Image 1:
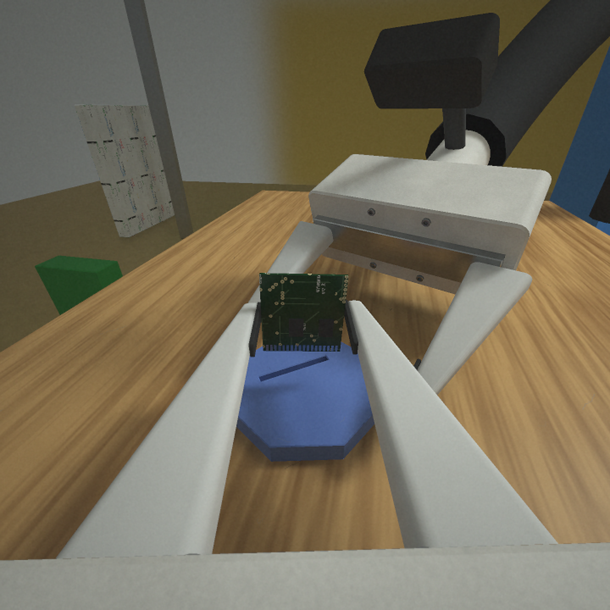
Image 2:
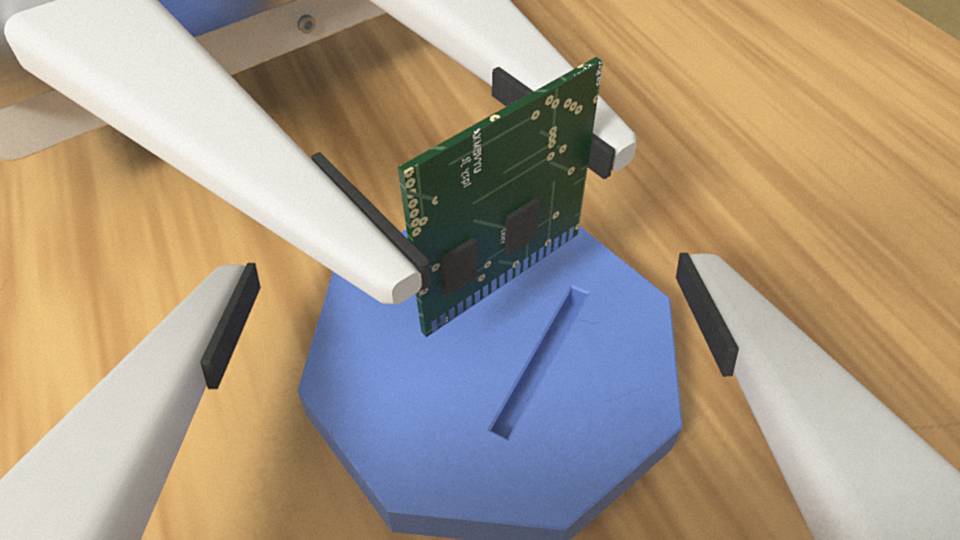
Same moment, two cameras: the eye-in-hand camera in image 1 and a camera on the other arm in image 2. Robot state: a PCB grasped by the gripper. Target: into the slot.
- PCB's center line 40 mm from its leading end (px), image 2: [506, 120]
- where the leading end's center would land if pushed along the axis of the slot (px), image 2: [499, 339]
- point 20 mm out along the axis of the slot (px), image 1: [293, 339]
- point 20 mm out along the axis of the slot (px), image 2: [551, 298]
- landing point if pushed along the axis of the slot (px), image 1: [302, 379]
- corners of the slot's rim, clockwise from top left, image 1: [258, 376], [325, 355], [328, 359], [260, 381]
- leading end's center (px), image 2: [503, 281]
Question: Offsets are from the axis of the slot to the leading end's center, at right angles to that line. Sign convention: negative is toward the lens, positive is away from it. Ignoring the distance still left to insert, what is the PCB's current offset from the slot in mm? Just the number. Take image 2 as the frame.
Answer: 3.0
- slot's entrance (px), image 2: [542, 356]
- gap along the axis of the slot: 19.7 mm
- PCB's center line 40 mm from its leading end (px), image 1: [303, 278]
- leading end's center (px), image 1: [301, 350]
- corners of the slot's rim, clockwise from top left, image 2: [572, 286], [587, 292], [507, 437], [490, 429]
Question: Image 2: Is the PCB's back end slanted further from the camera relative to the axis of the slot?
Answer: no
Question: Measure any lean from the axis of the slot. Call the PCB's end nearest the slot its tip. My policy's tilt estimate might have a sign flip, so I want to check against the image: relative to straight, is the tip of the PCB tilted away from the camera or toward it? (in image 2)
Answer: The tip is tilted away from the camera.
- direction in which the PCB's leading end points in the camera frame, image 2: [0.02, 0.61, 0.79]
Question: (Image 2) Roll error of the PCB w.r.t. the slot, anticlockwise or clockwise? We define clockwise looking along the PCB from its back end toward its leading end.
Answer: clockwise
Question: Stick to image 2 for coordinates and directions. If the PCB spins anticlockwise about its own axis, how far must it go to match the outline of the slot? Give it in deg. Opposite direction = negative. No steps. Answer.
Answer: 23
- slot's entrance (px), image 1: [294, 367]
